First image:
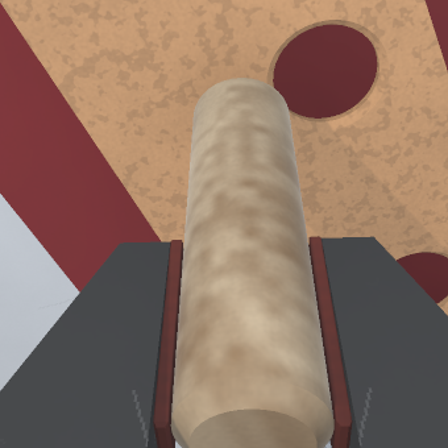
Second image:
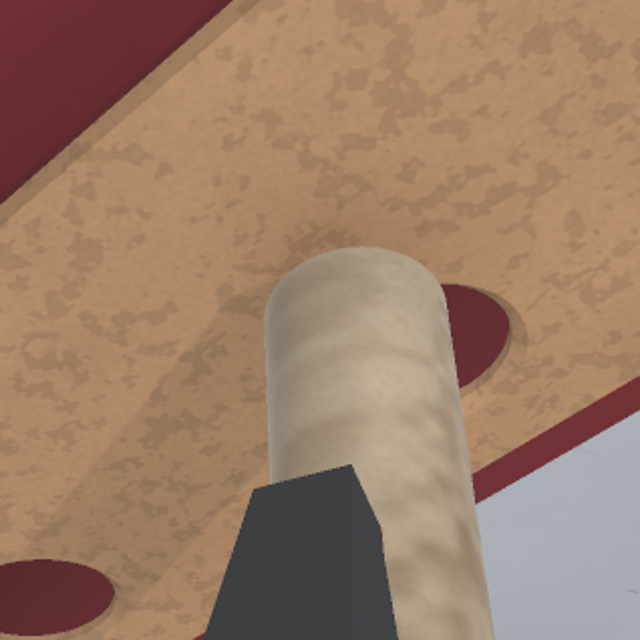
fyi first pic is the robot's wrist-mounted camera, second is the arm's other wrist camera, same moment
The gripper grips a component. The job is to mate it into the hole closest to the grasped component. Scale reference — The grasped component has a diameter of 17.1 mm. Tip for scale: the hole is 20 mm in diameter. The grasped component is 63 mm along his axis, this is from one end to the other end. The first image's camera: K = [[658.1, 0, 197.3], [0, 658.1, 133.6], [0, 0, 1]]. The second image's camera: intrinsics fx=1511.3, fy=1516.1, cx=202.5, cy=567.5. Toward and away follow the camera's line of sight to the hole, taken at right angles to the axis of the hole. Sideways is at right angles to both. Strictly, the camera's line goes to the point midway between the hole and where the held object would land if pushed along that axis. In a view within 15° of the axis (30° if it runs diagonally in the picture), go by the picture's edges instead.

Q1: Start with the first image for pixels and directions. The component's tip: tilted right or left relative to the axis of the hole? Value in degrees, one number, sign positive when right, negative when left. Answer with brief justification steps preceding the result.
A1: Tip at [240, 113]
50 mm back along its center line: [248, 342]
If it were straight, that would be at [288, 319]
The difference has a component of 47.3 px left
At about 8.47 px/mm, that's 47.3 / 8.47 = 5.6 mm
Its back end leans asin(5.6 / 50) = 6° that way, so its tip points right
Answer: 6

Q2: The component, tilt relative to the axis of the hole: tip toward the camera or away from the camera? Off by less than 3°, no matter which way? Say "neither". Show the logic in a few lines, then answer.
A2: Tip at [240, 113]
50 mm back along its center line: [248, 342]
If it were straight, that would be at [288, 319]
The difference has a component of 12.6 px away from the camera
At about 6.17 px/mm, that's 12.6 / 6.17 = 2.0 mm
Its back end leans asin(2.0 / 50) = 2° that way, so its tip points toward the camera
Answer: neither

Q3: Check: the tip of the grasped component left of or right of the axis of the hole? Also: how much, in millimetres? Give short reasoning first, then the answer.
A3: Tip at [240, 113], hole at [327, 78]
Gap along the axis ≈ 4.9 mm
Pushed straight in, it lands at [238, 100]
Its miss has a component of 92.0 px left
Scale that way ≈ 5.42 px/mm
Offset = 92.0 / 5.42 = 17.0 mm
Answer: 17.0 mm left
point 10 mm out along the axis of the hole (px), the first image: [340, 103]
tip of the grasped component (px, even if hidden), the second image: [353, 303]
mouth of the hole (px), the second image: [419, 362]
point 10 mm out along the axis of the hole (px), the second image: [437, 435]
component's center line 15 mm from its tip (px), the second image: [364, 419]
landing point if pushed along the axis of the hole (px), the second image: [345, 266]

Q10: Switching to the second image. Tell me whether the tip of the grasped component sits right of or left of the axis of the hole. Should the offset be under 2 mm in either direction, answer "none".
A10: left

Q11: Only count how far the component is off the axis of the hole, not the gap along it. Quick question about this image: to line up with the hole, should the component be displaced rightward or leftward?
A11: It should be displaced rightward.
